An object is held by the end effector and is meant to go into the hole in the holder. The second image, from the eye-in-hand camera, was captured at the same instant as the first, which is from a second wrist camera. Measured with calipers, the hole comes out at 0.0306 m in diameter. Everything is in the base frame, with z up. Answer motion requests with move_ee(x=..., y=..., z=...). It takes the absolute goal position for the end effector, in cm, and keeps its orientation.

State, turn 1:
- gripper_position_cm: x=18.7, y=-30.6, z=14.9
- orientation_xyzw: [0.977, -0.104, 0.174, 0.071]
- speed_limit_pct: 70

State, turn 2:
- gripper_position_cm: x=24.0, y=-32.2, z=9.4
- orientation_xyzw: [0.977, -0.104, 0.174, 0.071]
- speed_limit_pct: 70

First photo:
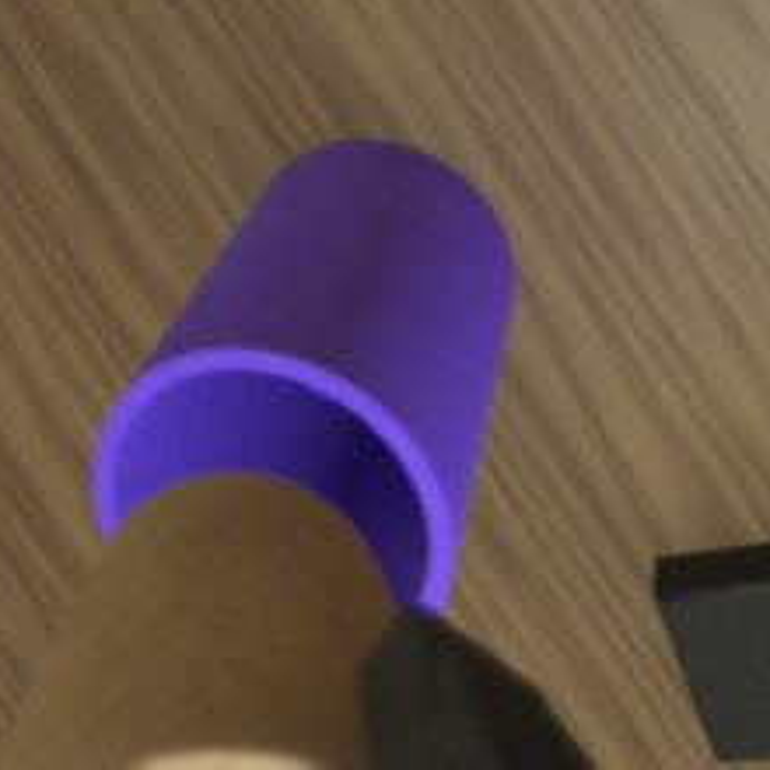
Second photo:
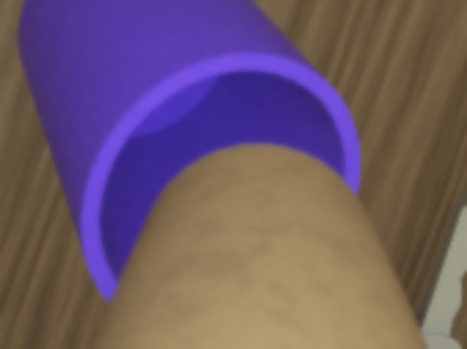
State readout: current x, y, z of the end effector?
x=24.0, y=-32.2, z=9.4
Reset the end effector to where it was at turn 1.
move_ee(x=18.7, y=-30.6, z=14.9)
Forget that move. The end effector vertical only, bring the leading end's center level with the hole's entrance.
move_ee(x=24.0, y=-32.2, z=8.0)
